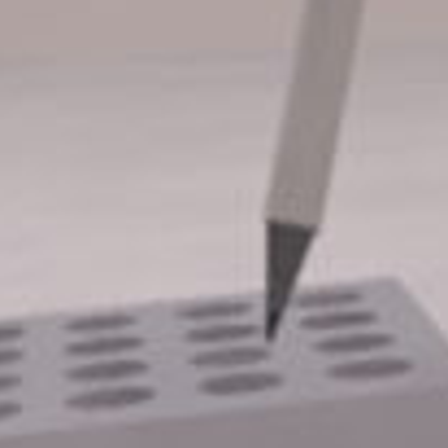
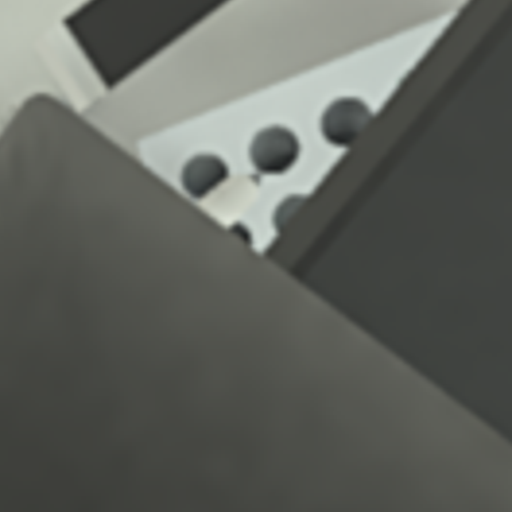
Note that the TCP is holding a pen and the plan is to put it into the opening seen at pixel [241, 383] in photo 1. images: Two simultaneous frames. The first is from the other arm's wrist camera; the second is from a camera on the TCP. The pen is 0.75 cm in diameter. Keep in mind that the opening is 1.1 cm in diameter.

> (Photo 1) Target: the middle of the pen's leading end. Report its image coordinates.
(268, 342)
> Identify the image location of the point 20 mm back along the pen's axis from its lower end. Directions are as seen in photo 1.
(300, 180)
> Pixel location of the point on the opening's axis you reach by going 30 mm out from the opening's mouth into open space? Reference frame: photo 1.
(213, 130)
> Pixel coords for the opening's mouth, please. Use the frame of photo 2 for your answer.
(274, 150)
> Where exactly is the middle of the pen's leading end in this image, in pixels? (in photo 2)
(260, 174)
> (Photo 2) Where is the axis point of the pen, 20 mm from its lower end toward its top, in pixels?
(231, 199)
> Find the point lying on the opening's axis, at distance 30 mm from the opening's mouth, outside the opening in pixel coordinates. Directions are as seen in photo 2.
(263, 127)
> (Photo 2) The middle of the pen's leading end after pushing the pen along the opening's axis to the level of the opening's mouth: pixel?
(262, 176)
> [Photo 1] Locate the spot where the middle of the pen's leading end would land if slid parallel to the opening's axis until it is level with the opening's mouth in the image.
(272, 371)
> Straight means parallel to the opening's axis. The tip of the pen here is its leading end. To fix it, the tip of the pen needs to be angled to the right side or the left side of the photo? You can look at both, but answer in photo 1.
It needs to be angled to the right side.
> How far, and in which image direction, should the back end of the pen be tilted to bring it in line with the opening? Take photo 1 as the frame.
17.3° to the left
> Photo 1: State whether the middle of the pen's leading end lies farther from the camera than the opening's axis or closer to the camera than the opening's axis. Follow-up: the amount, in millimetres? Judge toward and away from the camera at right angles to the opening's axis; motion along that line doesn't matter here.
4.7 mm farther
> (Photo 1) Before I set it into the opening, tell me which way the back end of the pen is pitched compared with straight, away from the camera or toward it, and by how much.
Away from the camera by 17.2°
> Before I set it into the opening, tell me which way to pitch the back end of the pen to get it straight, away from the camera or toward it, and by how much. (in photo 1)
Toward the camera by 17.2°
